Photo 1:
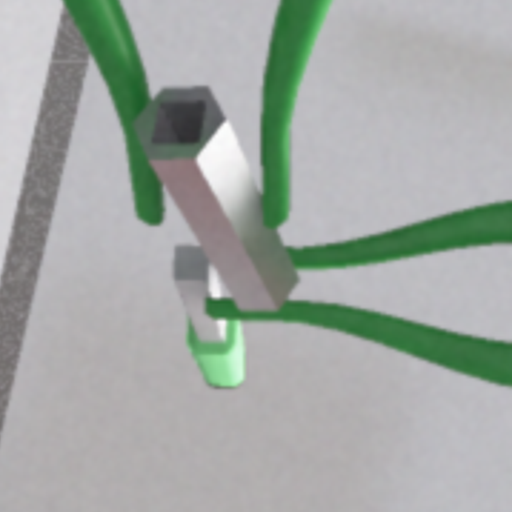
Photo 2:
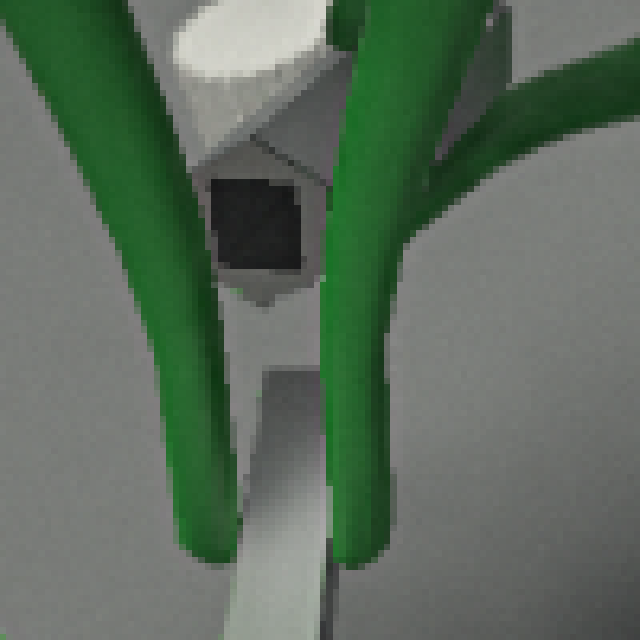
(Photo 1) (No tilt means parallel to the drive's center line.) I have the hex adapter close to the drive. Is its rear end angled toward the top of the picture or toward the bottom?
Top
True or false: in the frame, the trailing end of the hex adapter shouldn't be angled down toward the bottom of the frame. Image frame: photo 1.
False
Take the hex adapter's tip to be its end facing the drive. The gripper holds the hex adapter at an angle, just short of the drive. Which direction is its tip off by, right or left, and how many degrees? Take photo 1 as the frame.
Right, 13.1 degrees
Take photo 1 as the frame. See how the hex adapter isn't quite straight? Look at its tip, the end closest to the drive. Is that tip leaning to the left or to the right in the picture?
Right
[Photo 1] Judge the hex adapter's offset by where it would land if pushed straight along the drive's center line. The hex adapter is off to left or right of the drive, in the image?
Right
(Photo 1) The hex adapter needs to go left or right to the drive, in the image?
Left
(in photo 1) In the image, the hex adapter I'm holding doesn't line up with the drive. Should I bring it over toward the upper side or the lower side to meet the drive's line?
upper
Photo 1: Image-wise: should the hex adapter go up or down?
Up
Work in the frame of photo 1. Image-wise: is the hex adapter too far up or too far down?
Too far down
